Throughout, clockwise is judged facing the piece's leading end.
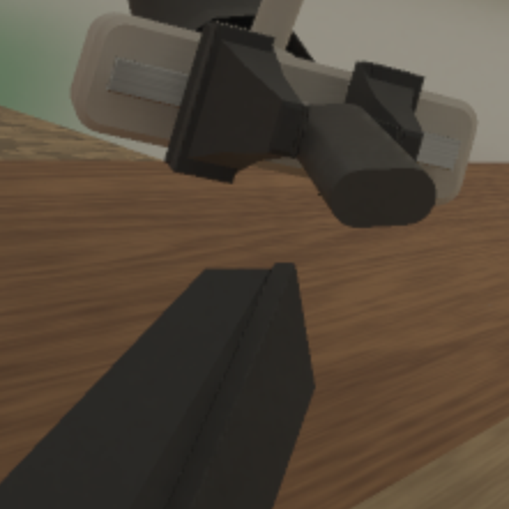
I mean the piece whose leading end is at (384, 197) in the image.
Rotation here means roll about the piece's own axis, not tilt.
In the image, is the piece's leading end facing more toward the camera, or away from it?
toward

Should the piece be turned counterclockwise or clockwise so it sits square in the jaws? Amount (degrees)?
clockwise, 15°
